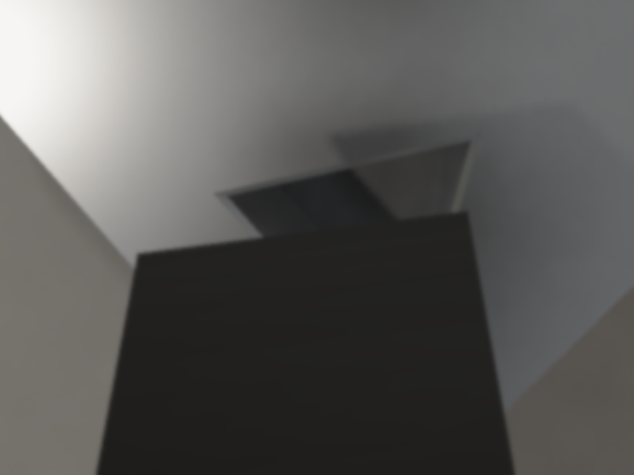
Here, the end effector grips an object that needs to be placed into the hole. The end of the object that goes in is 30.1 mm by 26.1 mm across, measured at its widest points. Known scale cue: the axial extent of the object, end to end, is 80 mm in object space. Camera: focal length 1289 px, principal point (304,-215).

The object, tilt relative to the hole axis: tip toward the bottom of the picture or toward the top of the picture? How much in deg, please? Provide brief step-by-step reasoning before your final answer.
Tip at (316,309)
10 mm back along its center line: (316,393)
If it were straight, that would be at (311,342)
The difference has a component of 54.7 px toward the bottom of the picture
At about 12.38 px/mm, that's 54.7 / 12.38 = 4.4 mm
Its rear end leans asin(4.4 / 10) = 26° that way, so its tip points toward the top of the picture
So: Up, 26°
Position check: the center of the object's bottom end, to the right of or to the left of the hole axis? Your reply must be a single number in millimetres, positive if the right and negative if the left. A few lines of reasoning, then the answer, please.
Tip at (316,309), hole at (365,243)
Gap along the axis ≈ 43.4 mm
Pushed straight in, it lands at (329,213)
Its miss has a component of 35.3 px to the left
Scale that way ≈ 7.98 px/mm
Offset = 35.3 / 7.98 = 4.4 mm
So: -4.4
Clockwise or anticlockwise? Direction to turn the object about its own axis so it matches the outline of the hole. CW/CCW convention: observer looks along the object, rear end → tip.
Anticlockwise
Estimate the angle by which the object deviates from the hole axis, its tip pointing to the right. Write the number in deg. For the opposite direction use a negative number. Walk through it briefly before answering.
Tip at (316,309)
10 mm back along its center line: (316,393)
If it were straight, that would be at (311,342)
The difference has a component of 4.7 px to the right
At about 11.79 px/mm, that's 4.7 / 11.79 = 0.4 mm
Its rear end leans asin(0.4 / 10) = 2° that way, so its tip points to the left
So: -2
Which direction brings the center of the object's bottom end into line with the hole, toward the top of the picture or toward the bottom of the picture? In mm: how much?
Down, 3.6 mm
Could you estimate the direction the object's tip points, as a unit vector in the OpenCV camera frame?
[0.00, -0.33, 0.95]
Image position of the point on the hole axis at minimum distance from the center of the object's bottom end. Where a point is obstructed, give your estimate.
(364,350)
